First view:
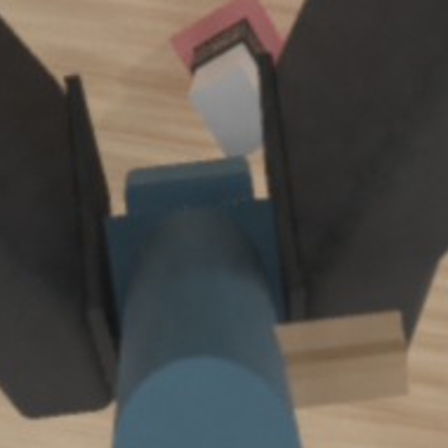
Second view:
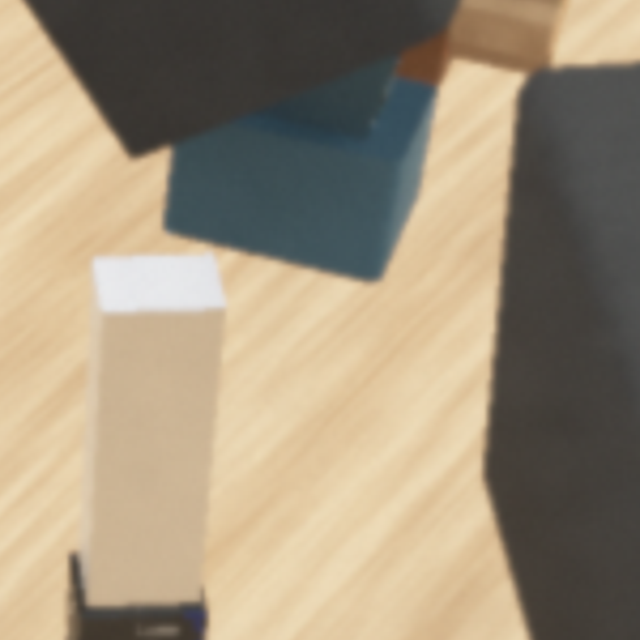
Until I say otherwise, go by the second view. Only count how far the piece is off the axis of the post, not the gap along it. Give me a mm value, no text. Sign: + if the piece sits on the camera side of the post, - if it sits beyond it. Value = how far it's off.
6.3
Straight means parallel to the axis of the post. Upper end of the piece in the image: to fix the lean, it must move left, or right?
left
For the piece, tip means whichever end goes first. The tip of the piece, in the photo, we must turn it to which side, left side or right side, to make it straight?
right
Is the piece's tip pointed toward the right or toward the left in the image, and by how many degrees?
Toward the left, 2°
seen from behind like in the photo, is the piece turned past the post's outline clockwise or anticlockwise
clockwise
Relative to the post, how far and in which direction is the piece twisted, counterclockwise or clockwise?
It's twisted 24° clockwise.
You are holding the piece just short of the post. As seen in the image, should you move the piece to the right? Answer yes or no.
No
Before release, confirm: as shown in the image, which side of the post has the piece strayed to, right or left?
Right
